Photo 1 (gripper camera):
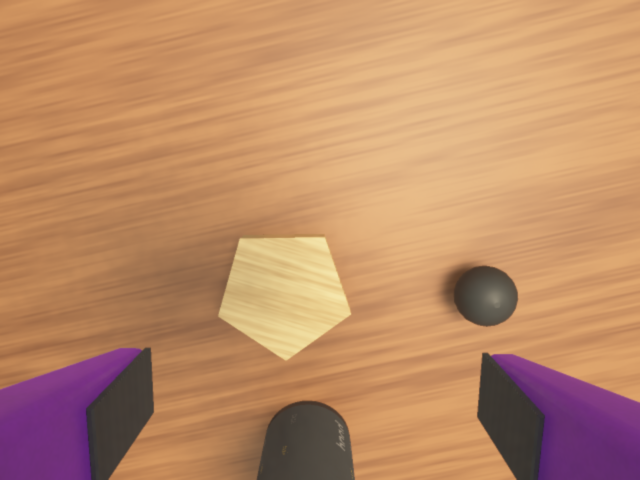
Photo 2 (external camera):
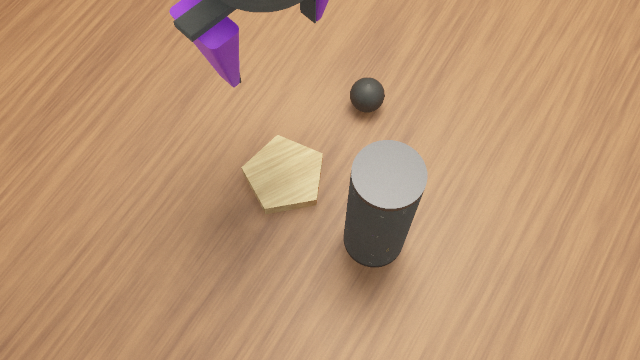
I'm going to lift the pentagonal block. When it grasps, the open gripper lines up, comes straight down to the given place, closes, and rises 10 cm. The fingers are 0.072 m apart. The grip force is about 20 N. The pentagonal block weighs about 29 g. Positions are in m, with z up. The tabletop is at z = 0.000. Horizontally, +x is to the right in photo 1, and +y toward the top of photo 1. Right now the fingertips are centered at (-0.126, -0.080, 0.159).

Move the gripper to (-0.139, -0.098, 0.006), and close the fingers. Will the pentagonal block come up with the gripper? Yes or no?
No

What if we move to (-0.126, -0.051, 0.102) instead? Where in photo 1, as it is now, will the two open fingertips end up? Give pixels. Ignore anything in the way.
(211, 219) and (423, 223)
